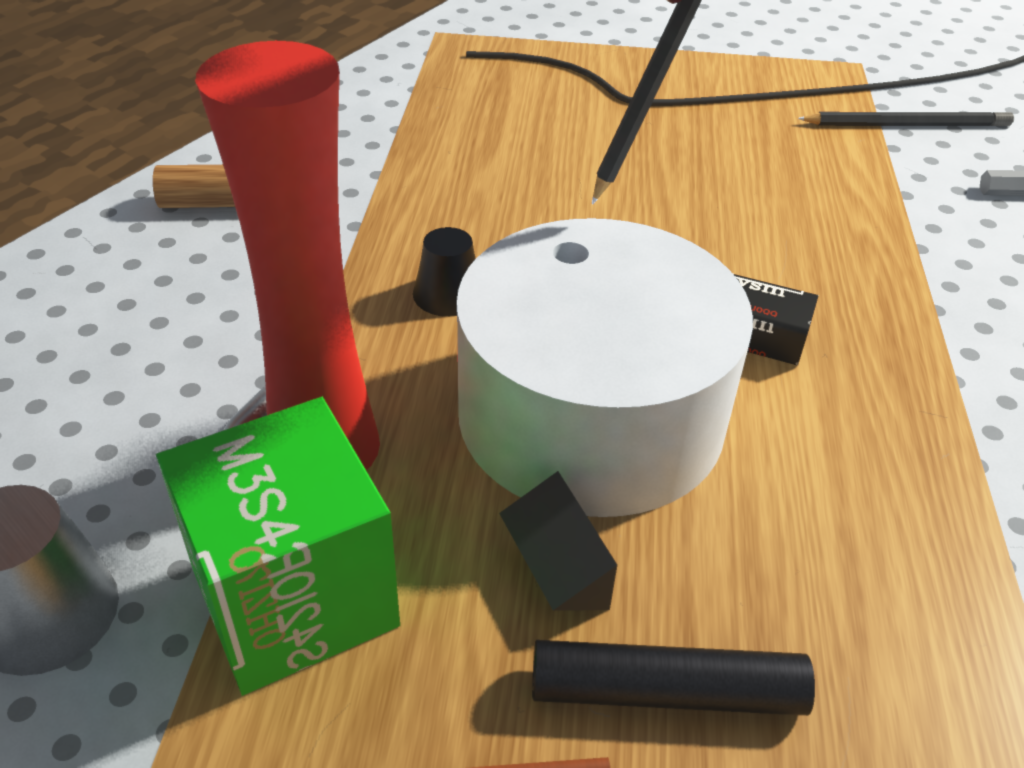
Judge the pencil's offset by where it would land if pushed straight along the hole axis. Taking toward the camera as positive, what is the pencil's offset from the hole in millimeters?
-21 mm
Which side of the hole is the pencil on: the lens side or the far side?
the far side
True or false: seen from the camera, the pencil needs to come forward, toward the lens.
True
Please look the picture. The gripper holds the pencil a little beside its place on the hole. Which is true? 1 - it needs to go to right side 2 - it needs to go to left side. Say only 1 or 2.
2
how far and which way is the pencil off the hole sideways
6 mm right
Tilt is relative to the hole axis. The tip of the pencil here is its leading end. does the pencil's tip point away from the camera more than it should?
no
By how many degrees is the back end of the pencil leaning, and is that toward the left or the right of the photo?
19°, toward the right.
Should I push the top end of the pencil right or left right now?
Left
